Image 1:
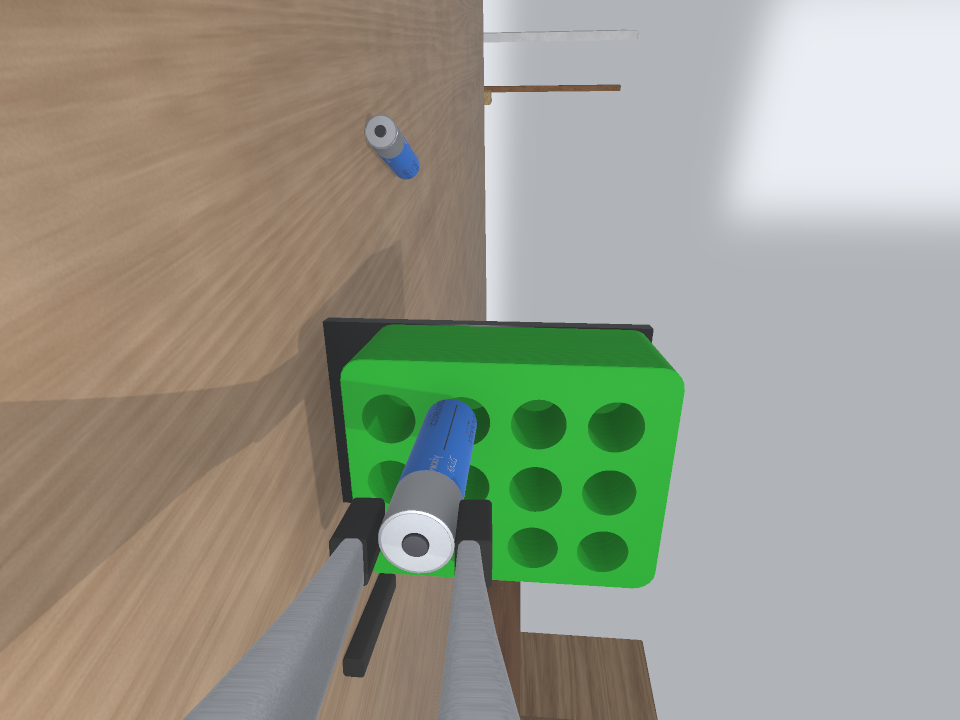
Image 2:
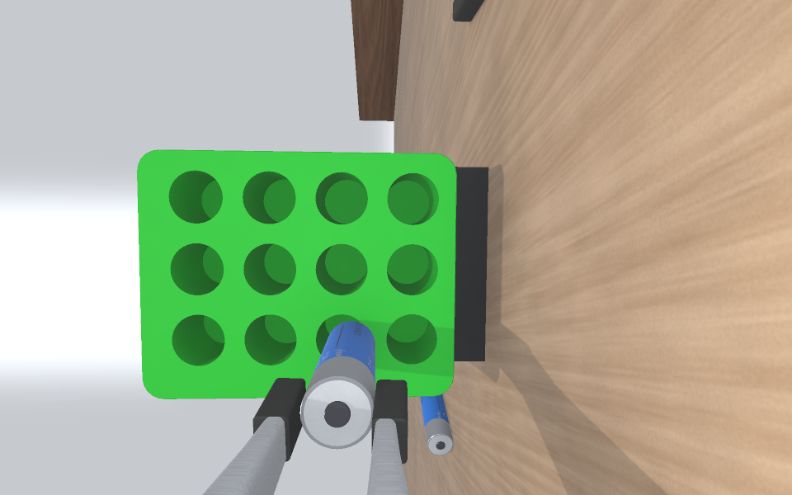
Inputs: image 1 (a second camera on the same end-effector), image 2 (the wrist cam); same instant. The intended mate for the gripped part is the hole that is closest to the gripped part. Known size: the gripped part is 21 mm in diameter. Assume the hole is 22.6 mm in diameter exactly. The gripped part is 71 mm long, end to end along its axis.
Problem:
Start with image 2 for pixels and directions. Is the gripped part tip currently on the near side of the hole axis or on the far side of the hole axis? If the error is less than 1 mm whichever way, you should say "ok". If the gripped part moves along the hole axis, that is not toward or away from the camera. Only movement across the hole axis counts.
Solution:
ok

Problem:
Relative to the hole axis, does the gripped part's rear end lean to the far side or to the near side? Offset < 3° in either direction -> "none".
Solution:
none

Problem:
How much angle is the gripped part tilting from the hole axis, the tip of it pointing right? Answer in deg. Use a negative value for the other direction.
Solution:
0.0
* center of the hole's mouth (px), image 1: [462, 422]
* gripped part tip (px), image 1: [451, 422]
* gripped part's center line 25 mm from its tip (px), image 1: [441, 454]
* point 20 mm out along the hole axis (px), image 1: [456, 446]
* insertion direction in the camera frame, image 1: [0.08, -0.34, 0.94]
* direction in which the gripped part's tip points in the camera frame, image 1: [0.08, -0.34, 0.94]
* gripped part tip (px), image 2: [351, 344]
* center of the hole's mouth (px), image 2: [341, 339]
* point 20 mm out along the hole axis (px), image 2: [337, 352]
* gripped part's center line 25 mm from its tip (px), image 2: [347, 362]
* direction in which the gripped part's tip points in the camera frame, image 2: [-0.04, -0.06, 1.00]
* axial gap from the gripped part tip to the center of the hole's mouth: 3.2 mm
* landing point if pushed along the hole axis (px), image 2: [351, 342]
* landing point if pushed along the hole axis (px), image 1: [452, 418]

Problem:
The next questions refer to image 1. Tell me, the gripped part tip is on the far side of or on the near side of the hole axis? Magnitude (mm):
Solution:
near side, 0.3 mm

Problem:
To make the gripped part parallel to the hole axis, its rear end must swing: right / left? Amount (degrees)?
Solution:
0.0°
